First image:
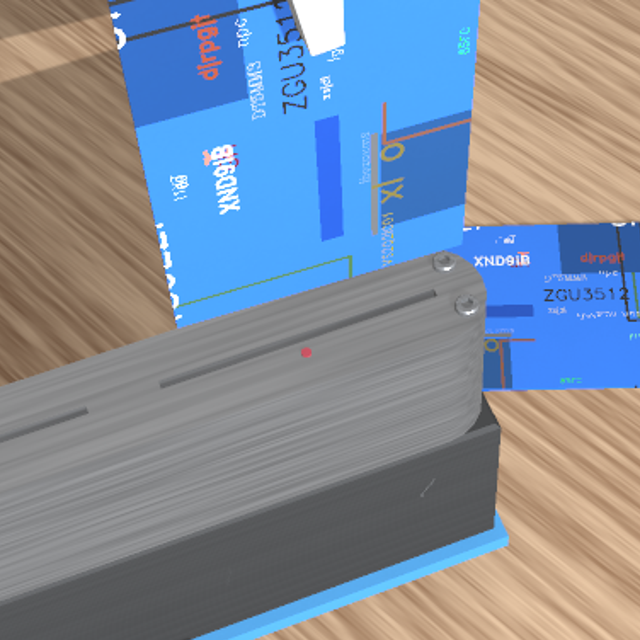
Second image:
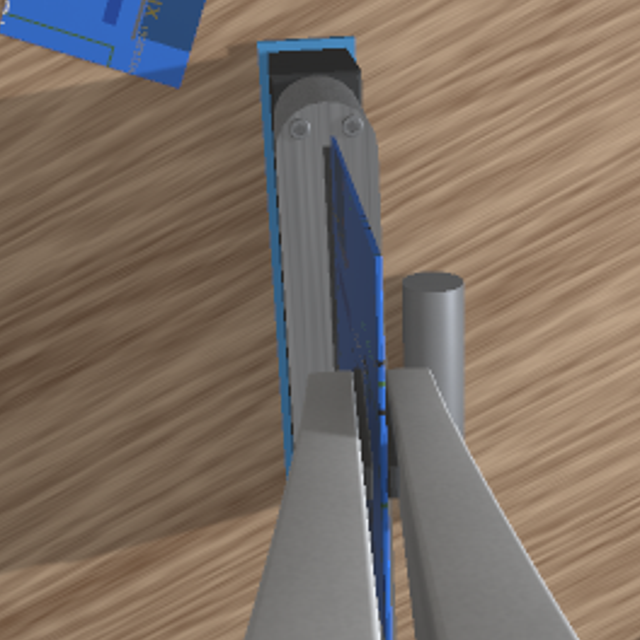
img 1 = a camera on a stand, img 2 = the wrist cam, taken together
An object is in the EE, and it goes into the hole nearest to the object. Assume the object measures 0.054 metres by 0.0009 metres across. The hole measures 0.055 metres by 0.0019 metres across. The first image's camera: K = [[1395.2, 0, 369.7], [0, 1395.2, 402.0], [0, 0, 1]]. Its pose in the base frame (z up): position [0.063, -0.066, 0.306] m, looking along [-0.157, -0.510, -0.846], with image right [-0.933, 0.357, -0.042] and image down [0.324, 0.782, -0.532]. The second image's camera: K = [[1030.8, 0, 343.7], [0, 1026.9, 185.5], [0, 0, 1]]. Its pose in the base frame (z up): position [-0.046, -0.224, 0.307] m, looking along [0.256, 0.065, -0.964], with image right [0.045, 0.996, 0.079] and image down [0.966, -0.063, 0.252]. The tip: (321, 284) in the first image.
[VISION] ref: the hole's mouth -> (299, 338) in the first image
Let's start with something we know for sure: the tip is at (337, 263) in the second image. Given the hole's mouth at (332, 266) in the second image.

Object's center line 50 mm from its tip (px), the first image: (309, 78)
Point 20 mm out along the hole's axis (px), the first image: (290, 272)
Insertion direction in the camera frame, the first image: [0.04, 0.53, 0.85]
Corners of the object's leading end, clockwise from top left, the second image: (330, 142), (334, 142), (343, 378), (339, 379)
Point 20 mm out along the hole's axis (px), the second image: (339, 298)
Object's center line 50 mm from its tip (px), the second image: (358, 354)
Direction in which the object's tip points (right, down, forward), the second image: [-0.07, -0.22, 0.97]
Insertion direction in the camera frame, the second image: [-0.08, -0.25, 0.96]
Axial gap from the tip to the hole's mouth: 14.1 mm
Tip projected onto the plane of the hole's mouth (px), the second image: (332, 243)
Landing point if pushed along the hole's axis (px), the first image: (327, 329)
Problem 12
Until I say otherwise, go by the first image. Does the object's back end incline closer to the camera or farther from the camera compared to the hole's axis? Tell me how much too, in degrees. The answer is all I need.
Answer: Farther, 1°
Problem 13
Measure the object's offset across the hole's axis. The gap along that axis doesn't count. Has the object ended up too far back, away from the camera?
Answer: Yes
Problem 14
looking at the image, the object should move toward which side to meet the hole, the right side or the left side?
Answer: the left side
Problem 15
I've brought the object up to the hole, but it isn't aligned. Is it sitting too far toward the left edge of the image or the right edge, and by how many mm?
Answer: The right edge, 5.3 mm
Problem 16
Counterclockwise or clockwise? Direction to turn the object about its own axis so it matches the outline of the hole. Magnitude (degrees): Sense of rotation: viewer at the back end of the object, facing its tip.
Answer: Counterclockwise, 1°
